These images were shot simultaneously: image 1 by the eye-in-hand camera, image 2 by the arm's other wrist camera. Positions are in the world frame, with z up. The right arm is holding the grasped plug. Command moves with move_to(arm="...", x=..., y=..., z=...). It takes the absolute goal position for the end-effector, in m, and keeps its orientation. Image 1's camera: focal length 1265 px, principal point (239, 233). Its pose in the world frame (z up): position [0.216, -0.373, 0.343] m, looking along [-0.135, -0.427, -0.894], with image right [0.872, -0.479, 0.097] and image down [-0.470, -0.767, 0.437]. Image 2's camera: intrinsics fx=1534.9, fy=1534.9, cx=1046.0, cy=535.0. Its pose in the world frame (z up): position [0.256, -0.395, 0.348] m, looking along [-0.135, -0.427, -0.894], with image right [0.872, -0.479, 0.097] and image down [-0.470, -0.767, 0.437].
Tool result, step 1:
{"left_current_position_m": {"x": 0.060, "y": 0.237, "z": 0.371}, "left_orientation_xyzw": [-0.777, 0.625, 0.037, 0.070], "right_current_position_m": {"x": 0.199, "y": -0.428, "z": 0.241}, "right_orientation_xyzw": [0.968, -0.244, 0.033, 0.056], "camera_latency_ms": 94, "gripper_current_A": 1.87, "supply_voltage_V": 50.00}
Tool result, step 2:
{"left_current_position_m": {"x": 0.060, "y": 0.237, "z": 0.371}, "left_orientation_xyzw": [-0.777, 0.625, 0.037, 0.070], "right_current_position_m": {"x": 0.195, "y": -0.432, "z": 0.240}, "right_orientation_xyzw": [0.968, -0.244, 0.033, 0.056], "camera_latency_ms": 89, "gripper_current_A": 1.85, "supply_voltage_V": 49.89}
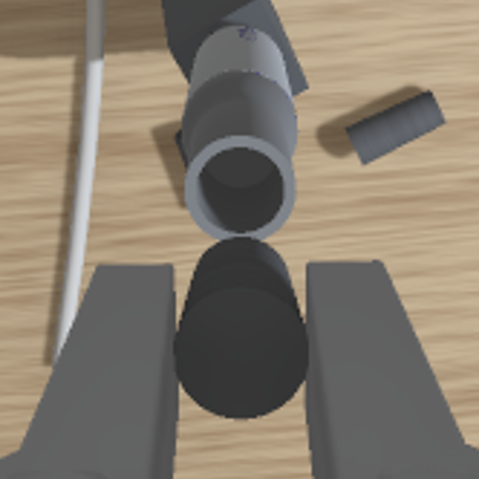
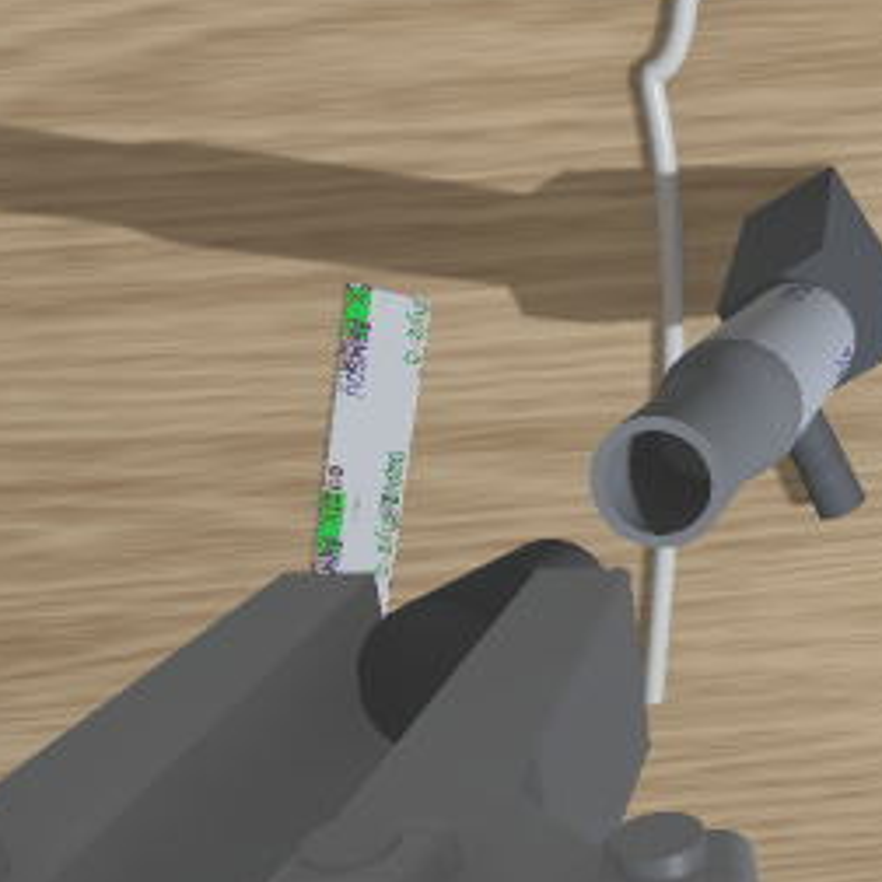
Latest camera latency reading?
89 ms

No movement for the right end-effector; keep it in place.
move_to(arm="right", x=0.195, y=-0.432, z=0.240)
